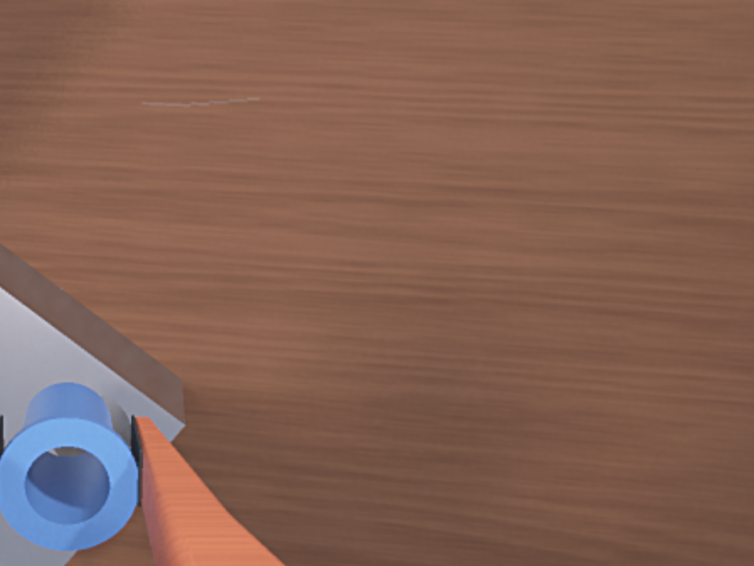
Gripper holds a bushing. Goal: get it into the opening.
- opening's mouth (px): (90, 433)
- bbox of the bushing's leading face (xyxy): [23, 382, 111, 464]
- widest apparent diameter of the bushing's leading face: 88 px
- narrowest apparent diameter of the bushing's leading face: 82 px
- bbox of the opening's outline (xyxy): [48, 393, 132, 471]
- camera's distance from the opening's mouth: 22.4 cm
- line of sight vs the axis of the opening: 23°
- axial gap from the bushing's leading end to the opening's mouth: 42.2 mm
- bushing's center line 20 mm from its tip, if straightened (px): (55, 459)
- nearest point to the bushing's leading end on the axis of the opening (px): (73, 498)
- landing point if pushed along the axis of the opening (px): (85, 370)
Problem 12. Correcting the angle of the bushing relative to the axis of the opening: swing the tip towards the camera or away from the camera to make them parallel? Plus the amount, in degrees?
2° towards
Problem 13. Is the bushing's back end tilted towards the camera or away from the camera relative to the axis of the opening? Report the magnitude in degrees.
2° towards
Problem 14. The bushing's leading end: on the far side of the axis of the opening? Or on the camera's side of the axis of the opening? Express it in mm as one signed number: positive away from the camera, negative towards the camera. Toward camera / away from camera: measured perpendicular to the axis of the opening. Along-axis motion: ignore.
-18.0
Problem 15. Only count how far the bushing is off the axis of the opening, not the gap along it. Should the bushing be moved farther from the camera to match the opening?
Yes
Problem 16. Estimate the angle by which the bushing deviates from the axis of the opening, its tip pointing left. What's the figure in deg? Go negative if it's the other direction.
7
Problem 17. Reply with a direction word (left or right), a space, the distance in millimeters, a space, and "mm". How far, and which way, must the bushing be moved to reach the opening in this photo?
right 6.3 mm
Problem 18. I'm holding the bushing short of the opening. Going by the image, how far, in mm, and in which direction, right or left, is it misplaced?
6.3 mm, left
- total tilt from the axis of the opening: 7°
